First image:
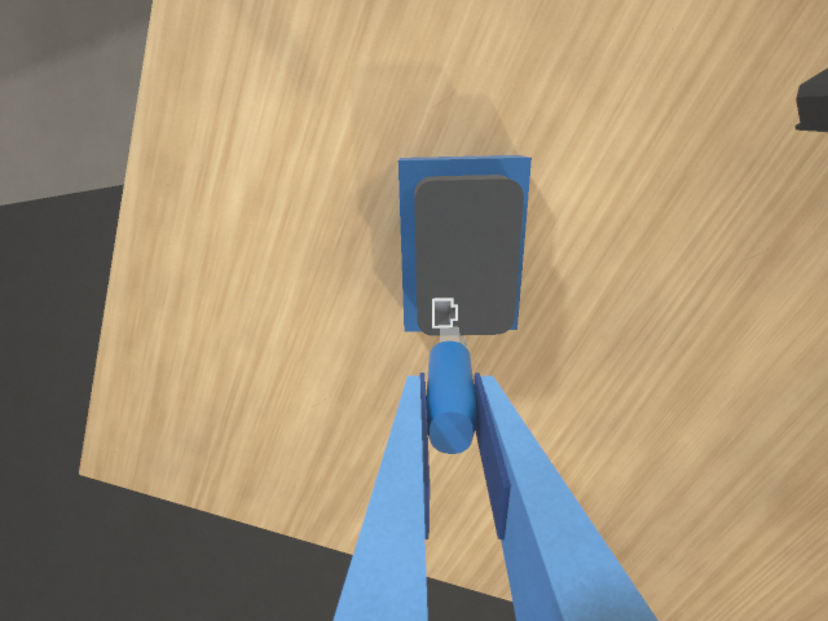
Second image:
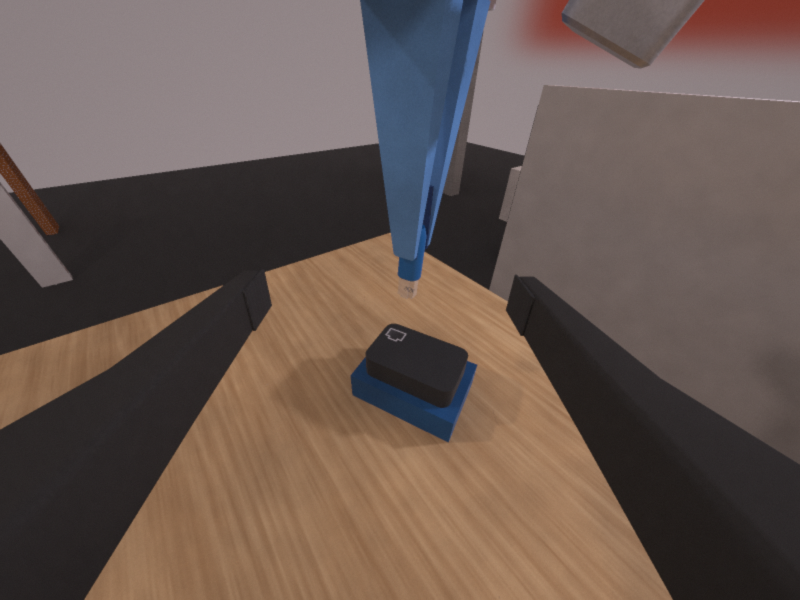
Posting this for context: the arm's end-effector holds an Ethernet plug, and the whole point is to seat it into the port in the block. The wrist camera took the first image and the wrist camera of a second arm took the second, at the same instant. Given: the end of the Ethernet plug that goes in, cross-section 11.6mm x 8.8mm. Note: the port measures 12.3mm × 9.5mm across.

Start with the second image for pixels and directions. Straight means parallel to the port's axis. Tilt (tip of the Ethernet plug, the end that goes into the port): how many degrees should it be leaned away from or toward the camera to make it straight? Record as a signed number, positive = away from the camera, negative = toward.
3.1°
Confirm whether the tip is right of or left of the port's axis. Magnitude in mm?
Right, 6.8 mm
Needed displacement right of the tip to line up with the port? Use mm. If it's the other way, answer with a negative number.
-6.8
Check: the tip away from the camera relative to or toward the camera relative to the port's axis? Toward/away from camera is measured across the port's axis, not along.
Toward
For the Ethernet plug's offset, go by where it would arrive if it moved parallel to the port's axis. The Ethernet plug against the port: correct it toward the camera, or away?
away
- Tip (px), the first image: [449, 341]
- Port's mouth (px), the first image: [442, 313]
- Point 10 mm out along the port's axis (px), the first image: [444, 322]
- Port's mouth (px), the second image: [395, 334]
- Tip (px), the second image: [406, 294]
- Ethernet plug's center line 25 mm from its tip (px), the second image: [410, 262]
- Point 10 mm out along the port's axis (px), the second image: [396, 325]
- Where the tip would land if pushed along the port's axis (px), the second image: [404, 337]
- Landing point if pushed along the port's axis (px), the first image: [441, 298]
